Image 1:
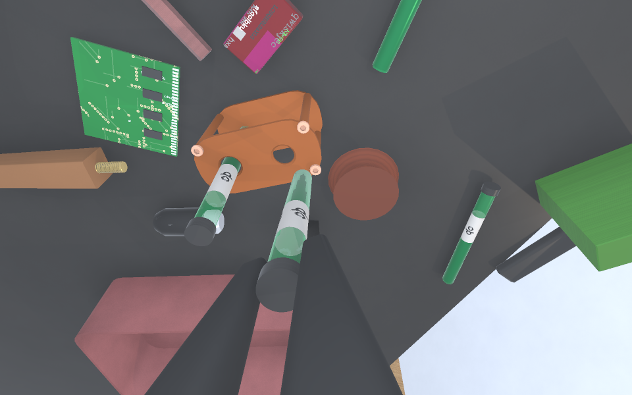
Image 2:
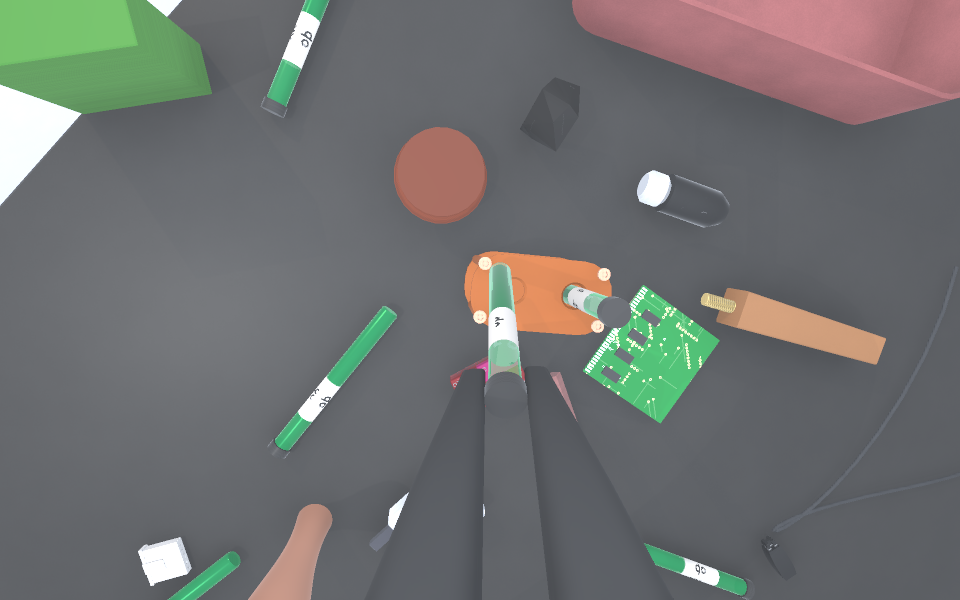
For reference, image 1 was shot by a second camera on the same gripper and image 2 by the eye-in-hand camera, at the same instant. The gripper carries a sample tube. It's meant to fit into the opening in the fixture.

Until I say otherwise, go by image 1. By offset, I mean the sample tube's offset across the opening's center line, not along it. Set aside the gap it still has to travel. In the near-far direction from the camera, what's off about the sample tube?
It's too far from the camera.
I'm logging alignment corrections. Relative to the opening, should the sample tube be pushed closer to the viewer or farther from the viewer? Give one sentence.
It should be pushed closer to the viewer.
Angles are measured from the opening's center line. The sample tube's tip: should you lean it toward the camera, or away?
toward
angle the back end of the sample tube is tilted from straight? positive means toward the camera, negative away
+17°
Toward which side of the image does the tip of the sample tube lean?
Right
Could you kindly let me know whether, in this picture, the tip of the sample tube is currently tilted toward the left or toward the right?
The tip is tilted toward the right.
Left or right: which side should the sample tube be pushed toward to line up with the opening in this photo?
left
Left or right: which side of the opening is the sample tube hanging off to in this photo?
right
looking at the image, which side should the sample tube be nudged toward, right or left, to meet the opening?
left
